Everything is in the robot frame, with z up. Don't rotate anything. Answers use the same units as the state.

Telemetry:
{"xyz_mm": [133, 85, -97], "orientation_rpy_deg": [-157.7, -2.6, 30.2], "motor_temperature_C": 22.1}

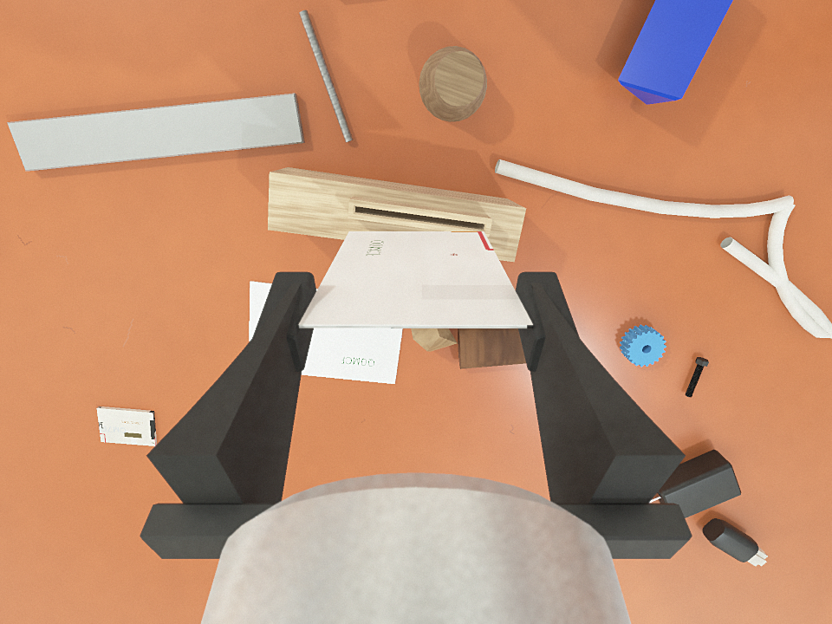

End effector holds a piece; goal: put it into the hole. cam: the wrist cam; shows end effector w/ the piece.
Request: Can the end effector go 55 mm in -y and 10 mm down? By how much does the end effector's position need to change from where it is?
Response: [0, -55, -10]
